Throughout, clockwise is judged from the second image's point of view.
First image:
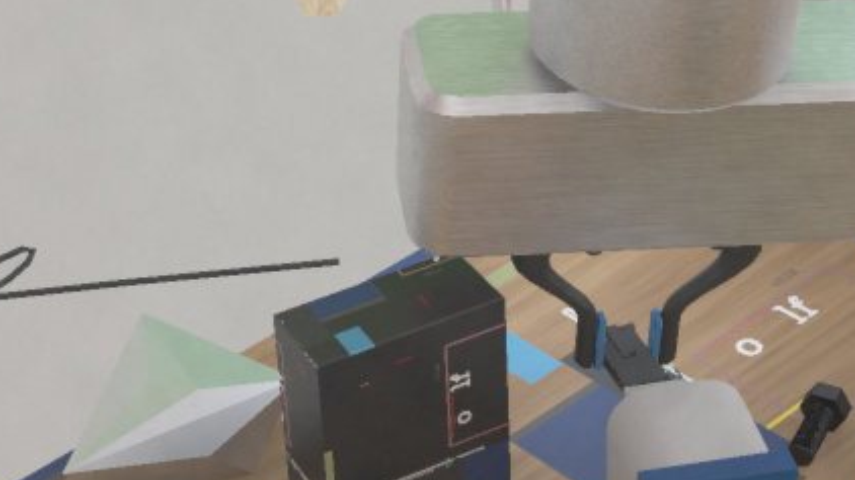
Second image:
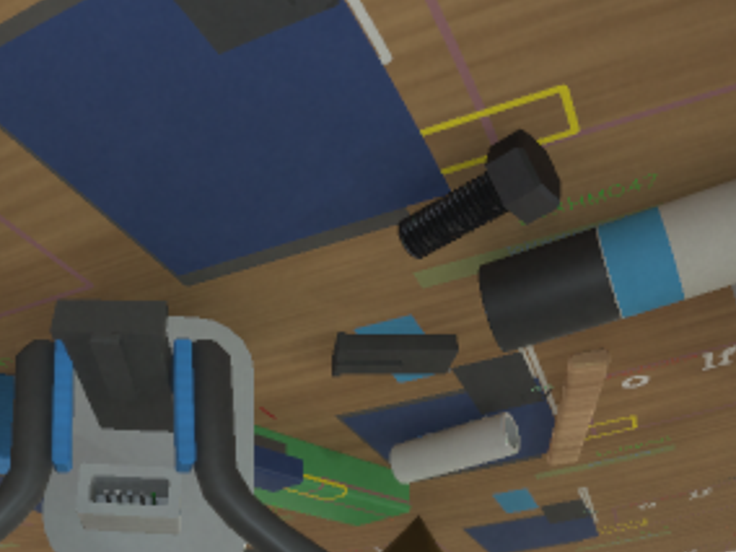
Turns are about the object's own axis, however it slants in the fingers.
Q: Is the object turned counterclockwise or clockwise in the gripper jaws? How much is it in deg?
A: clockwise, 8.0°
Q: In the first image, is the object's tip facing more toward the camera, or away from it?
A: toward
